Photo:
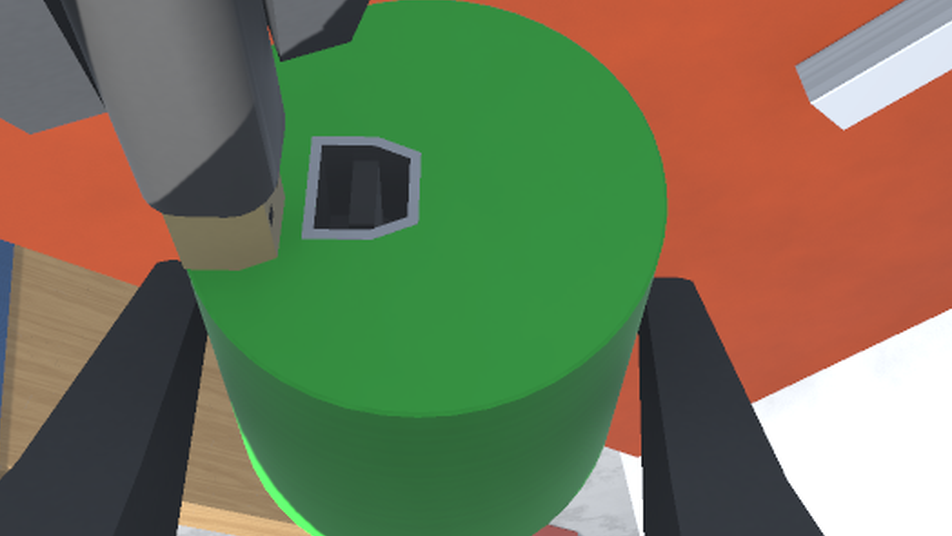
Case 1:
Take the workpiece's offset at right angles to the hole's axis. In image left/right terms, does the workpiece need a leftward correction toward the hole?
No

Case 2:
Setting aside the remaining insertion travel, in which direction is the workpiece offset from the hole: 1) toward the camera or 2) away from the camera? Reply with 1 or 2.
1

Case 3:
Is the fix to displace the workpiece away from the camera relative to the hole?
Yes

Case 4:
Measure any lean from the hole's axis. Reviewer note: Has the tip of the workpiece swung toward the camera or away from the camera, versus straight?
The tip has swung 3° away from the camera.

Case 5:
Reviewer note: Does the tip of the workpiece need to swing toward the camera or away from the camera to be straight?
The tip needs to swing 3° toward the camera.

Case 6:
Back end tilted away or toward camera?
toward
